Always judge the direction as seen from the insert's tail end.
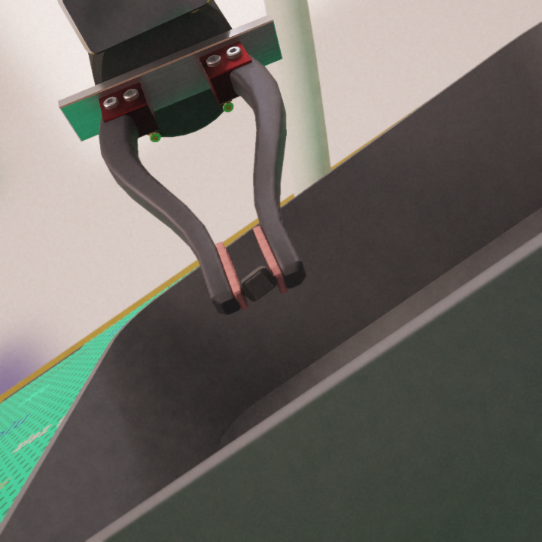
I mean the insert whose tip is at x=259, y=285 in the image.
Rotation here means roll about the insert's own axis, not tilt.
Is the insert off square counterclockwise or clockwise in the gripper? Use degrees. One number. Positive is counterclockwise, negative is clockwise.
-14
